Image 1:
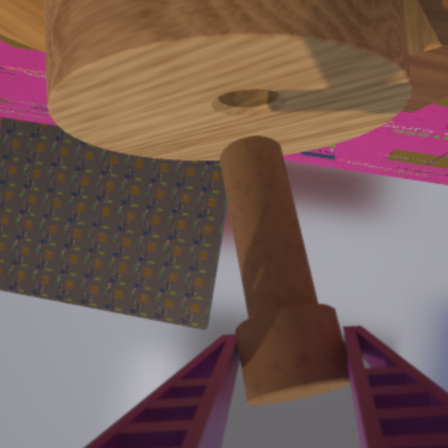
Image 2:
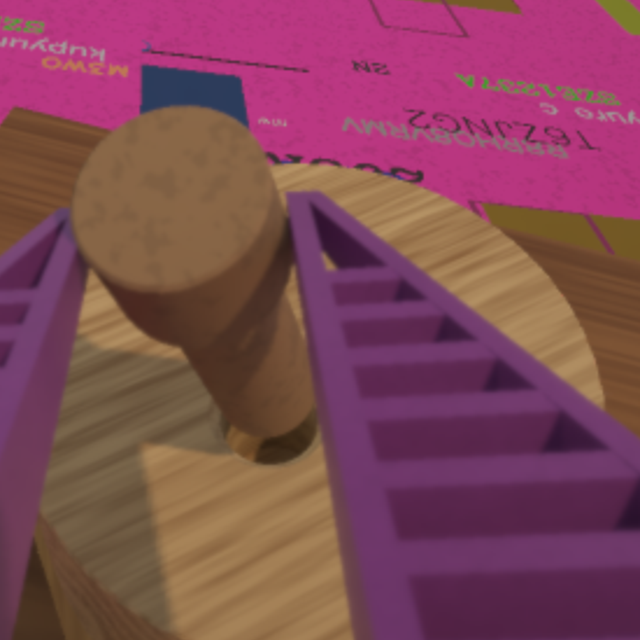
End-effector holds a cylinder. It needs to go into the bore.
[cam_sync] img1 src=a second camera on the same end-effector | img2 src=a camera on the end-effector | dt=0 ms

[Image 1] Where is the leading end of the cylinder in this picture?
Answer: x=250, y=152

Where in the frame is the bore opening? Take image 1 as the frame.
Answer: x=249, y=103

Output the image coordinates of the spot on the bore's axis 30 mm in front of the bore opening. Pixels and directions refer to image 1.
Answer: x=257, y=216

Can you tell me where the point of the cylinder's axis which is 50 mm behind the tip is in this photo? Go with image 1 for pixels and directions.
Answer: x=292, y=353

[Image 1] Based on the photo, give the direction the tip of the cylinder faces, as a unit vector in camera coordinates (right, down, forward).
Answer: [-0.20, -0.90, 0.40]

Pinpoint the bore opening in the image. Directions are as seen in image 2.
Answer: x=268, y=412

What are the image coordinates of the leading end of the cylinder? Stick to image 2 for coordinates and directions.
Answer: x=265, y=384

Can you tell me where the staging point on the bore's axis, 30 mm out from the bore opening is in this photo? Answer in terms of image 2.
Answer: x=257, y=282

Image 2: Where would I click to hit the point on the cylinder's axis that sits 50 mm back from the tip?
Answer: x=186, y=227

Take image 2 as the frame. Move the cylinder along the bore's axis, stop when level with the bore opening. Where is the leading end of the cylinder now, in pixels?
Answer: x=270, y=444

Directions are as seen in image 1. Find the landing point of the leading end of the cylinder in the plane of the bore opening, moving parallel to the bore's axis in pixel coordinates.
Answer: x=246, y=95

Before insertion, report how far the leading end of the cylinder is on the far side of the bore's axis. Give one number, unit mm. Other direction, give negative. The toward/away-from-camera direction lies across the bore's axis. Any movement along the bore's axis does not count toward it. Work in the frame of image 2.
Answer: -5.8

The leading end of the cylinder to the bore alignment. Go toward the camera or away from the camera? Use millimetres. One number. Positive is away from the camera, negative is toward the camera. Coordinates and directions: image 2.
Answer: +5.8

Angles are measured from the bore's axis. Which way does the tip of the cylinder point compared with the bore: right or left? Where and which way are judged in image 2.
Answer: Right

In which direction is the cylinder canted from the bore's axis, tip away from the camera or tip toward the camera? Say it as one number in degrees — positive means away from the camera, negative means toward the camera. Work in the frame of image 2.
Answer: +17

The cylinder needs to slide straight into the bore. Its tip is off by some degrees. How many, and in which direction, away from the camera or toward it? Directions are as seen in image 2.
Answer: 17 degrees, away from the camera.

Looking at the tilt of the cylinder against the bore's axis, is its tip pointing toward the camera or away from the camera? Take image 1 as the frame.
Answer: away

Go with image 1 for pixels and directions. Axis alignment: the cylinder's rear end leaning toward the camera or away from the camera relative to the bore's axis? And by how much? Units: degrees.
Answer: toward, 18°
